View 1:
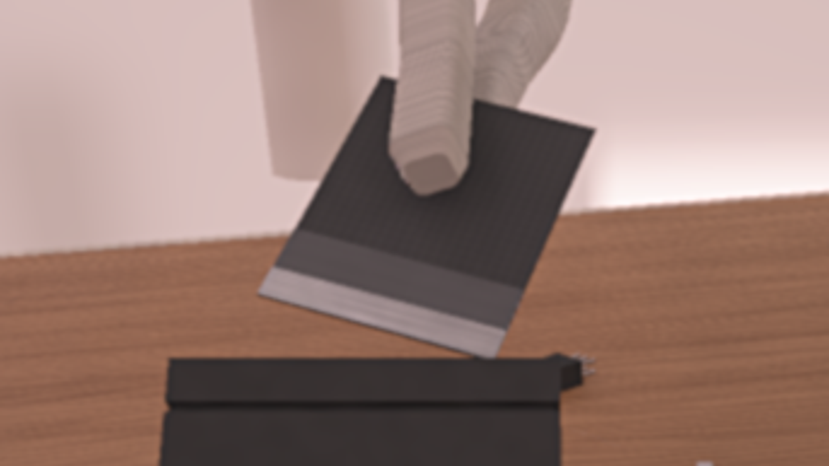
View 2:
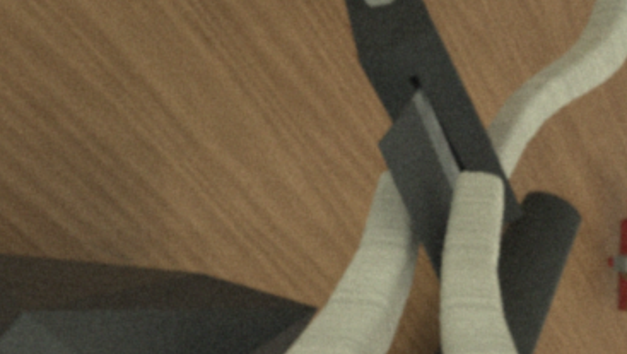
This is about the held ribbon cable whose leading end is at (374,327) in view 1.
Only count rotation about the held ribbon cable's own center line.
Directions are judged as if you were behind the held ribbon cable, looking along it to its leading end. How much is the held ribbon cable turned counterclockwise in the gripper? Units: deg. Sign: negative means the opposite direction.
+23
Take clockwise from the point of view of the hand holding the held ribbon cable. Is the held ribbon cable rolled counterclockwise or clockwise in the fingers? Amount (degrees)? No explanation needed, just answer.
23° counterclockwise
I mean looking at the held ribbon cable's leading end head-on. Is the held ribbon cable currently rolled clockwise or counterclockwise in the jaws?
clockwise
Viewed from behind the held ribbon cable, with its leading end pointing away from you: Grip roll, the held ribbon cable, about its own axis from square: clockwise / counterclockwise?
counterclockwise
